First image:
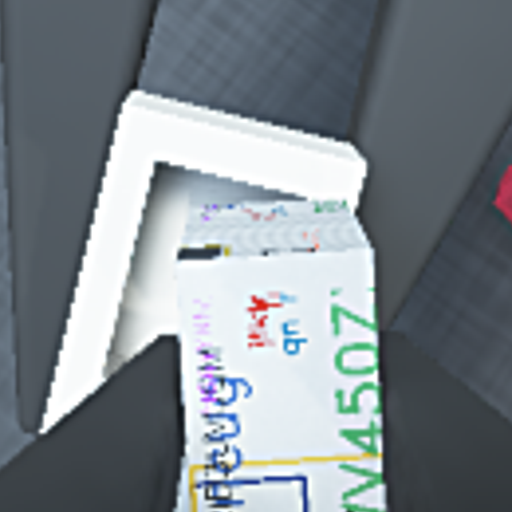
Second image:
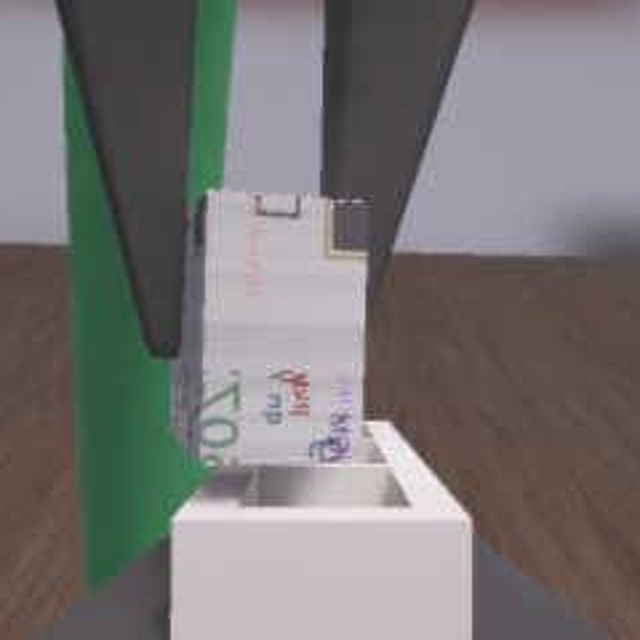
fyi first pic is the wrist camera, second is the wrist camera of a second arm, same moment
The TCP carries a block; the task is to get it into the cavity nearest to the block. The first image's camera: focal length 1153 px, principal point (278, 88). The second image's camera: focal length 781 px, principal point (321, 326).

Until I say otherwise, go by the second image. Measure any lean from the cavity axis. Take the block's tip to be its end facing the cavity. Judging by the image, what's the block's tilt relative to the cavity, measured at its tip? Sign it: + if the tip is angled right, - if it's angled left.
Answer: -2°
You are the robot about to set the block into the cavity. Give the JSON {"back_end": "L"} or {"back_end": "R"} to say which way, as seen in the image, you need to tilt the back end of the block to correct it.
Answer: {"back_end": "L"}
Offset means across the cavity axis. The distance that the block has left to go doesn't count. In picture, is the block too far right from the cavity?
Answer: No
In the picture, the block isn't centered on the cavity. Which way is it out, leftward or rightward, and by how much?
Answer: Leftward, 8.4 mm
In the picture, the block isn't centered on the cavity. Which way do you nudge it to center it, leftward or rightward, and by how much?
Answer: Rightward, 8.4 mm
